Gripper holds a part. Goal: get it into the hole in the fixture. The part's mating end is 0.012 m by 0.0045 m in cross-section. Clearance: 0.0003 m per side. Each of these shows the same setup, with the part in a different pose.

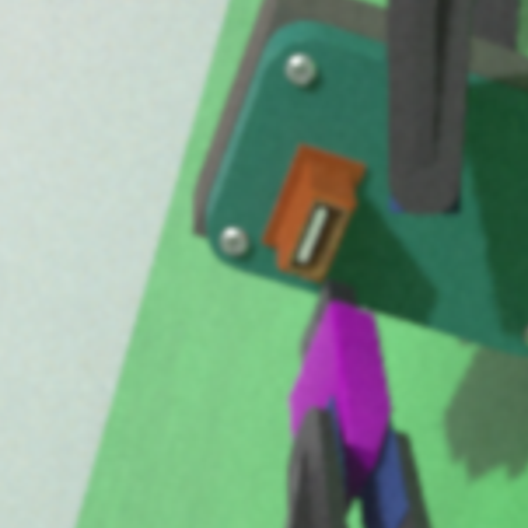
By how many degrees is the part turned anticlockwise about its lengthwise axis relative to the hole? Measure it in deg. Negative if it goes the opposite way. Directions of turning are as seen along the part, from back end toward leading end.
0

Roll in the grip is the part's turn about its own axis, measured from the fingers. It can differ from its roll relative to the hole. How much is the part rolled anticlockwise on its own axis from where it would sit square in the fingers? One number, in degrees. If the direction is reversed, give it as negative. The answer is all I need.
0

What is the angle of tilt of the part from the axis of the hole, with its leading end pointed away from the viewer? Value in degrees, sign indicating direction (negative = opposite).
0
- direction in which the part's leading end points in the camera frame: [0.02, -0.52, 0.85]

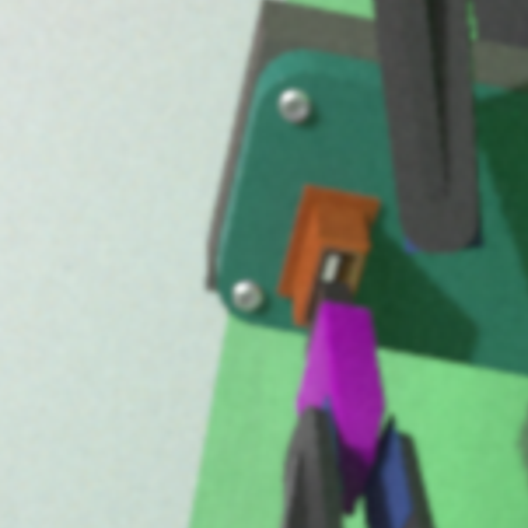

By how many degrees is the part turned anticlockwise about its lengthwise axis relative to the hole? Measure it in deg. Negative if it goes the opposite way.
0

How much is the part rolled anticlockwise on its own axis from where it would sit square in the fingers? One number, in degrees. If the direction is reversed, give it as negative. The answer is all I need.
8

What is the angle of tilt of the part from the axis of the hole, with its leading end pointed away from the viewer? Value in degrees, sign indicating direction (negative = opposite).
0
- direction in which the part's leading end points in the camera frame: [0.02, -0.52, 0.85]

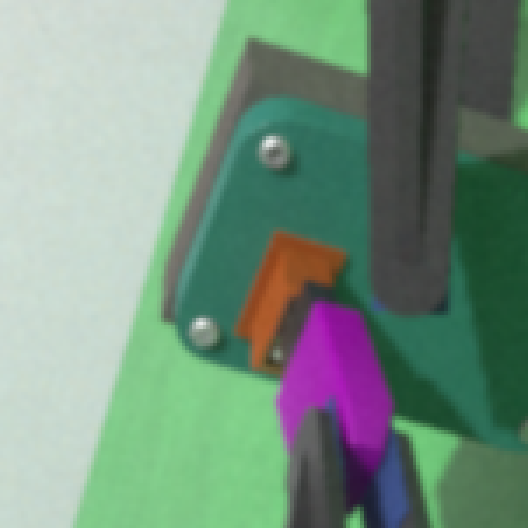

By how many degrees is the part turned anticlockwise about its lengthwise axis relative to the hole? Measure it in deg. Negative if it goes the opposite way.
0

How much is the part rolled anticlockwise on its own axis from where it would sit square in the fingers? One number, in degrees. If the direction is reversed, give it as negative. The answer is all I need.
0
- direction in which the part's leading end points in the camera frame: [-0.07, -0.52, 0.85]

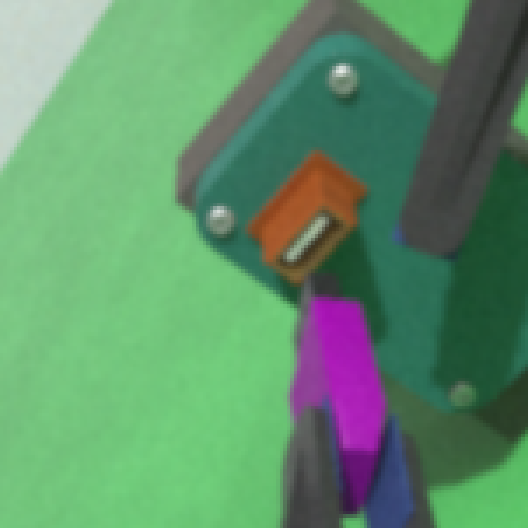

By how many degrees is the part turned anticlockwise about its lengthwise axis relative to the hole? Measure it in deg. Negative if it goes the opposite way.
28

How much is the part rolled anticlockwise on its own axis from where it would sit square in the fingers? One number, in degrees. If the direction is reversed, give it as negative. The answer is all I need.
9

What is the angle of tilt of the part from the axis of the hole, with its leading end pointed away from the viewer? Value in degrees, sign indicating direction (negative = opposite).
-3
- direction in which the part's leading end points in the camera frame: [-0.04, -0.56, 0.83]

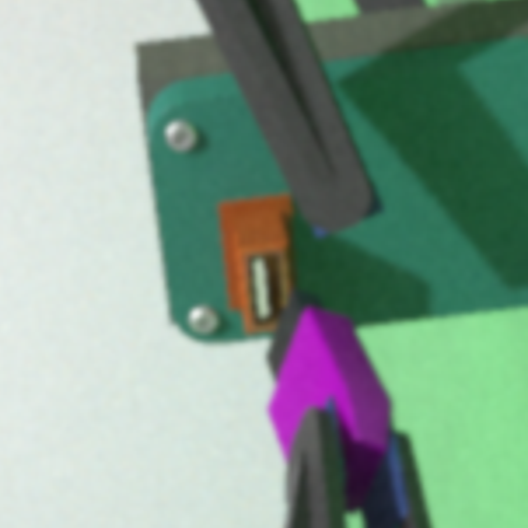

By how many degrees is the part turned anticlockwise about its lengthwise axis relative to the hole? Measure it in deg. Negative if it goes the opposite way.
-25

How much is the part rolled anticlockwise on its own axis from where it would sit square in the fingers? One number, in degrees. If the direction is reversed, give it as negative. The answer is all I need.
0

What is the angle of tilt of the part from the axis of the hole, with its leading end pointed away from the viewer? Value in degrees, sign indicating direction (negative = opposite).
0
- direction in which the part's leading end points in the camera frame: [-0.13, -0.48, 0.87]

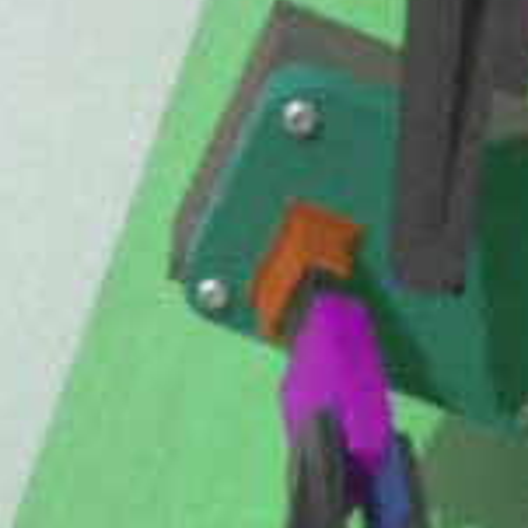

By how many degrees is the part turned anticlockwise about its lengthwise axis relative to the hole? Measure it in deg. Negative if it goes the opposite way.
4

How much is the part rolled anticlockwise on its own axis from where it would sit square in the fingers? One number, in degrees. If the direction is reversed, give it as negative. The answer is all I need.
0

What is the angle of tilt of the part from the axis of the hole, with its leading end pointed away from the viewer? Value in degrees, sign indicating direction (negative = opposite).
-3
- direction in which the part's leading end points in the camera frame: [-0.06, -0.58, 0.81]
